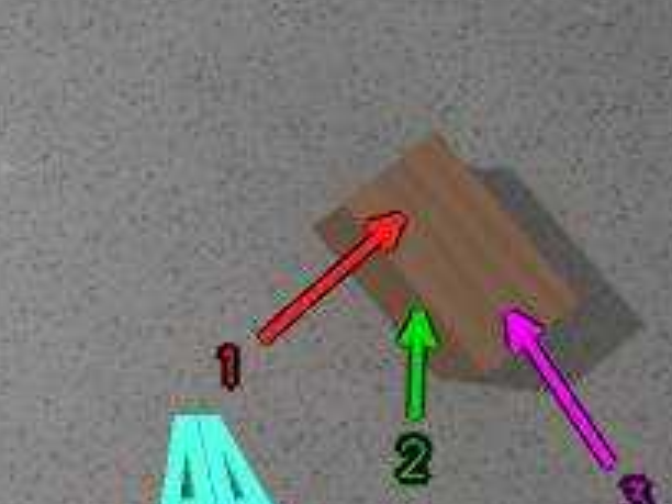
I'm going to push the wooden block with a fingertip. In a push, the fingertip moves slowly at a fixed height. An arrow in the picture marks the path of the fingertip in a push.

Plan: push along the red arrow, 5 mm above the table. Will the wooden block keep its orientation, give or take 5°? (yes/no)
no
